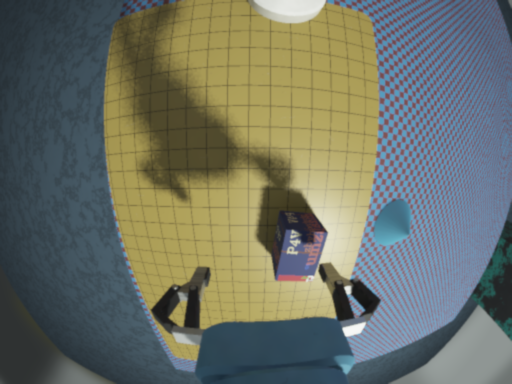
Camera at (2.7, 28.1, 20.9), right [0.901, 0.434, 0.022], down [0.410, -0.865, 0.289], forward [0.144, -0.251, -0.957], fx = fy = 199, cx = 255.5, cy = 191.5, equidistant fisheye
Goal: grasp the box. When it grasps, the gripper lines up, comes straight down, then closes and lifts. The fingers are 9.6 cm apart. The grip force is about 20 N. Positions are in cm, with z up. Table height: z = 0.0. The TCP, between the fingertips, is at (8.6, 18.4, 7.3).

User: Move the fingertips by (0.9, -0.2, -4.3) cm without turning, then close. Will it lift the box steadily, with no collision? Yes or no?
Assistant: No

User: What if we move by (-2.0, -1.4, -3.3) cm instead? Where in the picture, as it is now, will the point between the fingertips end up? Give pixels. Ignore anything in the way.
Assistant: (239, 253)

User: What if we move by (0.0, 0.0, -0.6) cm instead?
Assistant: (265, 266)
